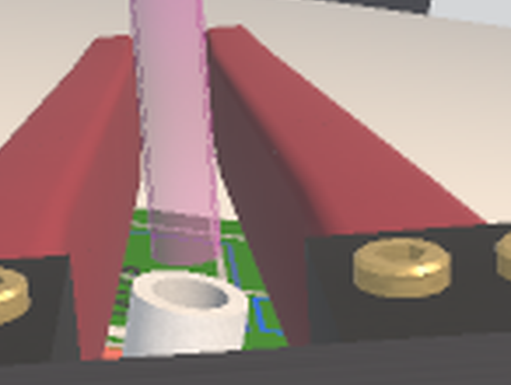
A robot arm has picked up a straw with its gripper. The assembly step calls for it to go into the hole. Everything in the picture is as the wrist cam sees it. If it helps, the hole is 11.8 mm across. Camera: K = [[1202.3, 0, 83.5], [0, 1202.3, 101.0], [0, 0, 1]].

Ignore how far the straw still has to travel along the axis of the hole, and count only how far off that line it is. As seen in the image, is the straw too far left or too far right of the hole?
Too far left
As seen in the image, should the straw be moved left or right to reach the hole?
Right
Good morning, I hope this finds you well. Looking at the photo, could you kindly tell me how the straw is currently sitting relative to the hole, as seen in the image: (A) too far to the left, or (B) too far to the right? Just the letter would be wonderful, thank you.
A
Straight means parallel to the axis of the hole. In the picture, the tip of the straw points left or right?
right
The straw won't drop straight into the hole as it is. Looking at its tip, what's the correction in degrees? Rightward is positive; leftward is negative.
-13°
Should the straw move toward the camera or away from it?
away
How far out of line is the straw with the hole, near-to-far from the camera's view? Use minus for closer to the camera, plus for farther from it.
-4.1 mm
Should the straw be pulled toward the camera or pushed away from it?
pushed
